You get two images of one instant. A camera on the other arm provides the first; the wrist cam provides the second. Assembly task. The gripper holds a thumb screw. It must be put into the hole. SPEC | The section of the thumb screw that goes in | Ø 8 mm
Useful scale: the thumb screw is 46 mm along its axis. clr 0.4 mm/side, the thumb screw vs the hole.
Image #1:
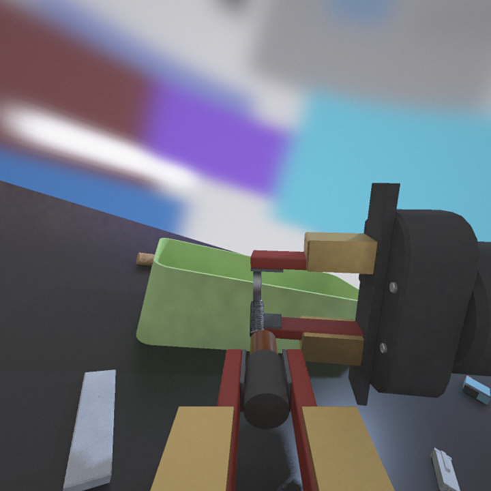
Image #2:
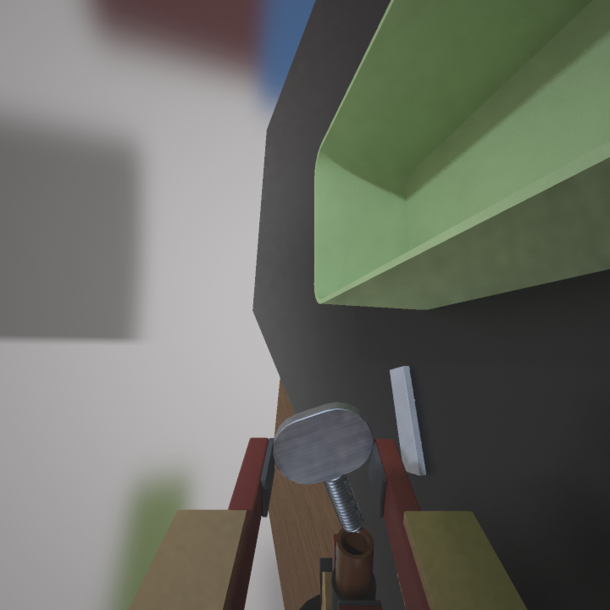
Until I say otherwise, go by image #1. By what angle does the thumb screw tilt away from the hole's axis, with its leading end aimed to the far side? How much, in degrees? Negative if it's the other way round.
21
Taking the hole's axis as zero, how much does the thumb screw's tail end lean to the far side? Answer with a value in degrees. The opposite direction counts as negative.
-21
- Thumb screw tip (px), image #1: (256, 335)
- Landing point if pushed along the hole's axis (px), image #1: (256, 340)
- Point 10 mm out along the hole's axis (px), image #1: (262, 329)
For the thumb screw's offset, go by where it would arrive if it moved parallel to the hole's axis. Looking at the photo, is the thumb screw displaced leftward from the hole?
Yes
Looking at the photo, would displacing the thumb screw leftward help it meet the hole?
No
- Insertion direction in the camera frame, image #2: [-0.02, 0.99, 0.13]
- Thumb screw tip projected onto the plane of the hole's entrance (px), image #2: (353, 532)
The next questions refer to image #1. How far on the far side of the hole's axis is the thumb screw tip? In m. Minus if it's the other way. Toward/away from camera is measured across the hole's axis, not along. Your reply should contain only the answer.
0.000
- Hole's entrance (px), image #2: (355, 540)
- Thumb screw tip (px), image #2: (353, 523)
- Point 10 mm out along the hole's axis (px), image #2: (356, 515)
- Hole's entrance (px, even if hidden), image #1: (263, 341)
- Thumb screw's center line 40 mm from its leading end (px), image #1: (257, 281)
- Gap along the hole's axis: 0.004 m
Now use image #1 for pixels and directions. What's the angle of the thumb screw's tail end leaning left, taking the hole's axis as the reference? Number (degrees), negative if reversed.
-1
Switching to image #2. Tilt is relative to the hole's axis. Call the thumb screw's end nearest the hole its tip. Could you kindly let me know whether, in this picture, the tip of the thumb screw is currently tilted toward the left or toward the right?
The tip is tilted toward the right.
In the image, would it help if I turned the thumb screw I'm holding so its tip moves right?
No
